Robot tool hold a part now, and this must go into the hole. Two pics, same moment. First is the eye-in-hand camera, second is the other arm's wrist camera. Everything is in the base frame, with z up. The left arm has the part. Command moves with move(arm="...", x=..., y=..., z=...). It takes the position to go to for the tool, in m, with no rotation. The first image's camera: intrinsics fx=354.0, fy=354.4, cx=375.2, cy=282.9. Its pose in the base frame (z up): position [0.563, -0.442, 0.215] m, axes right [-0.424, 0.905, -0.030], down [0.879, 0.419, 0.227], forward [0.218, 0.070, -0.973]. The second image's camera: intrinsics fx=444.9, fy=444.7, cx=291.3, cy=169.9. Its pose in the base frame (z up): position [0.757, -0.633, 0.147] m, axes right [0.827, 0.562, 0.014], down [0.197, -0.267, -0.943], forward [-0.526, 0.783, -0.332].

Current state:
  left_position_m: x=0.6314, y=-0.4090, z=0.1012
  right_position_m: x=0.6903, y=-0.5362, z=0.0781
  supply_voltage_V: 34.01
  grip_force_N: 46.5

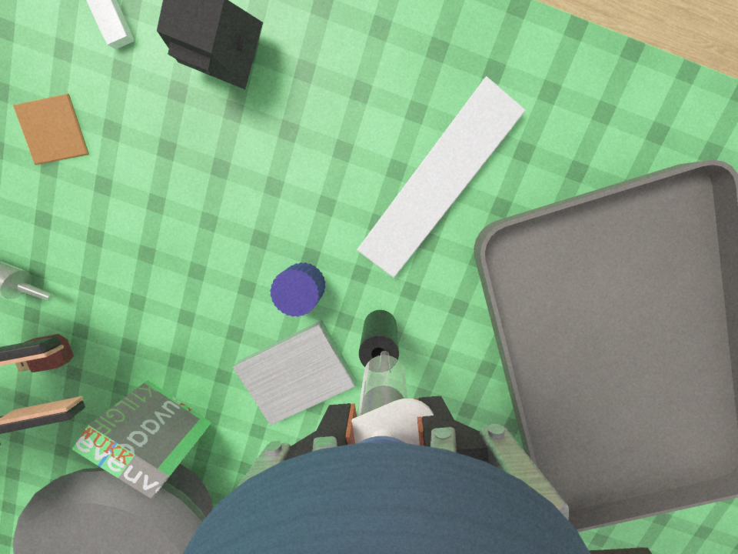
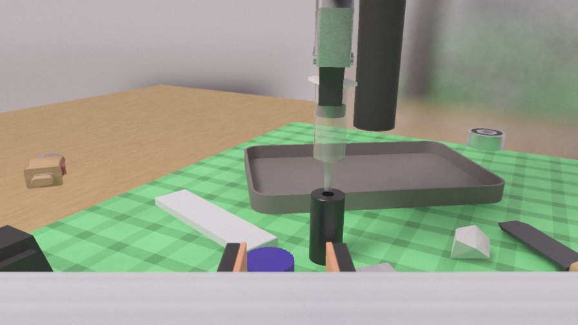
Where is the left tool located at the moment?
x=0.6314, y=-0.4090, z=0.1012
